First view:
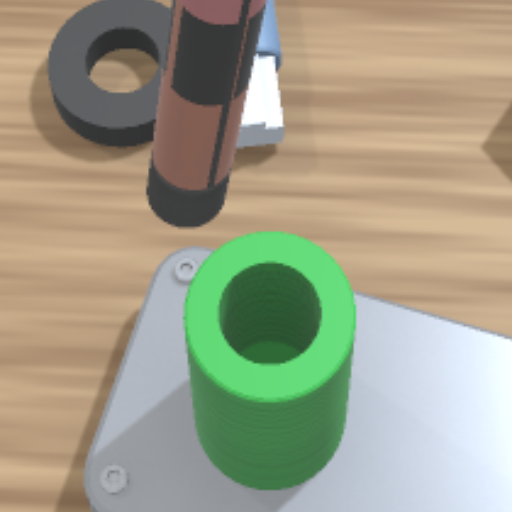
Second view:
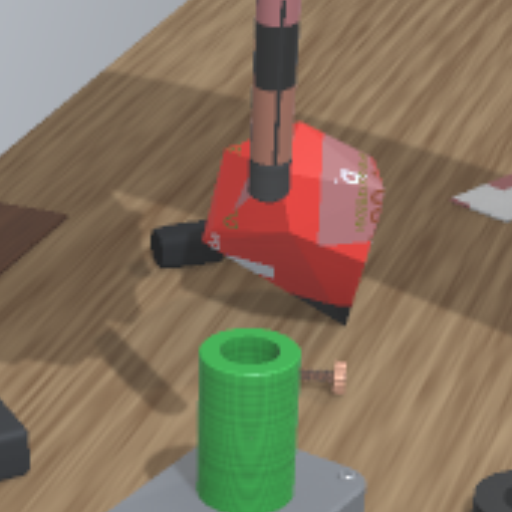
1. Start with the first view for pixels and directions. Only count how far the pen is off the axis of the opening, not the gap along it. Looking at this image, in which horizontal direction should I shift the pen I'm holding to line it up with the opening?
To the right.
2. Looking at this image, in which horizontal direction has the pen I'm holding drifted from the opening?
To the left.
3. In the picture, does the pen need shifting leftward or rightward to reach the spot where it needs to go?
It needs shifting rightward.
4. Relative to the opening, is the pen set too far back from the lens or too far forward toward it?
Too far back from the lens, 1 mm.
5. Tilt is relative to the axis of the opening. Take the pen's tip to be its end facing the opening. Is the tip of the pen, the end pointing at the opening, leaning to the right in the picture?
No
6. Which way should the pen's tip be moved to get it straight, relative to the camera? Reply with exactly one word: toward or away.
away
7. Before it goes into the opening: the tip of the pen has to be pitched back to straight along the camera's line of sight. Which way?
Away from the lens
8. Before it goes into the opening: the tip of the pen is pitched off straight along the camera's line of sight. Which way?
Toward the lens
